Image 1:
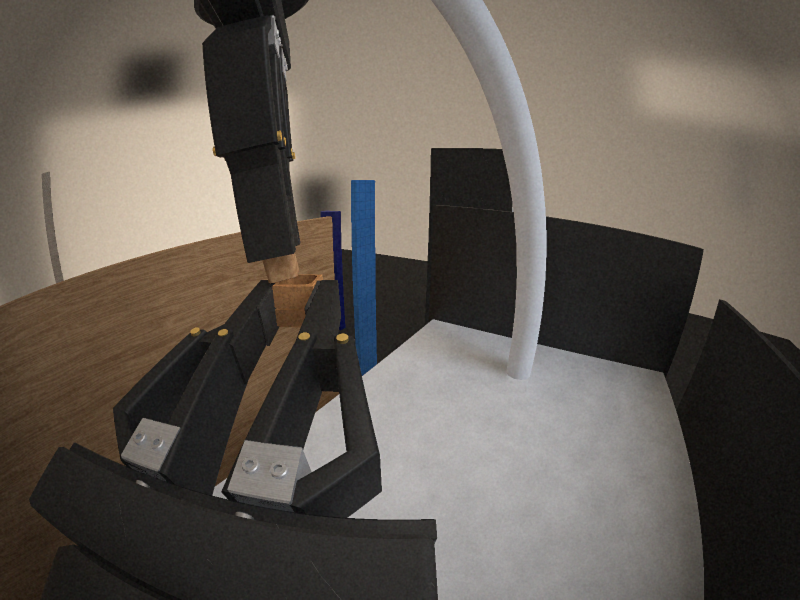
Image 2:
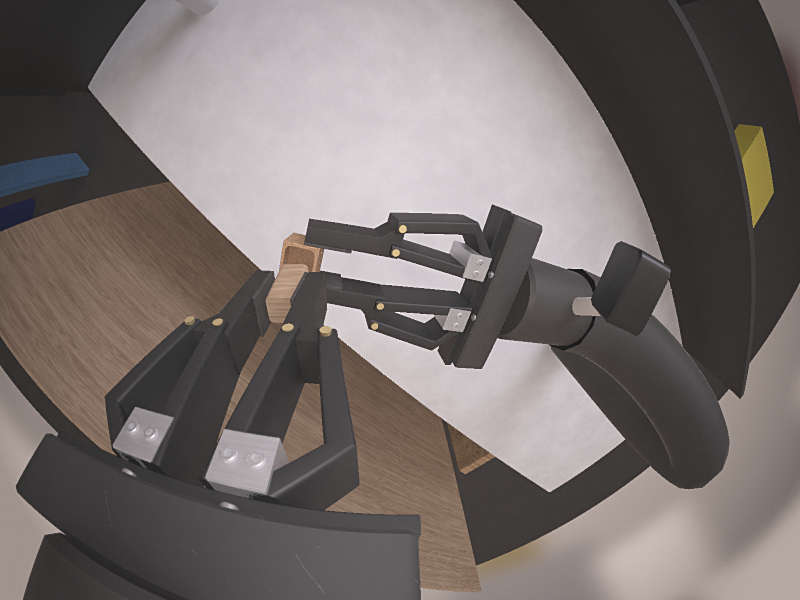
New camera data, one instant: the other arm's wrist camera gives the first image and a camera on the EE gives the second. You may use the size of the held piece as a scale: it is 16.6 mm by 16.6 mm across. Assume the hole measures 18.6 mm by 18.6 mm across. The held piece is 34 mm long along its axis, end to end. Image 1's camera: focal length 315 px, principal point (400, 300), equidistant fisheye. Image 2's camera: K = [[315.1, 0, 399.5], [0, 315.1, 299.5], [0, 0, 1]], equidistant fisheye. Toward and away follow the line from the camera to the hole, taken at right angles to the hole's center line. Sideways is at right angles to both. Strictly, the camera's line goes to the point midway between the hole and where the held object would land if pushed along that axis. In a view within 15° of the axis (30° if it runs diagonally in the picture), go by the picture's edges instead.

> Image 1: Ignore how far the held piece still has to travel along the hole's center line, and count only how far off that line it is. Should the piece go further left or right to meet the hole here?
right
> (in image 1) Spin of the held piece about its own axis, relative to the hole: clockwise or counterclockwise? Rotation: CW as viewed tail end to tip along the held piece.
counterclockwise
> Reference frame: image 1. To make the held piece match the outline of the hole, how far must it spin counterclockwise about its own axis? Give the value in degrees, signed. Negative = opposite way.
-12
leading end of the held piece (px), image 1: (284, 276)
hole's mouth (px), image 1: (298, 279)
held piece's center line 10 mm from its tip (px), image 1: (279, 259)
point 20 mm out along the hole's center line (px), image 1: (296, 243)
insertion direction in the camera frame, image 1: [-0.02, 0.94, 0.34]
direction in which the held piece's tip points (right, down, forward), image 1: [0.15, 0.90, 0.40]
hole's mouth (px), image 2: (298, 262)
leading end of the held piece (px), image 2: (295, 276)
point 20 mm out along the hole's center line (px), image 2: (289, 274)
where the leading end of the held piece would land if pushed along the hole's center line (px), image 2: (296, 275)
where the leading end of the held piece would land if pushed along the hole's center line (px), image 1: (284, 279)
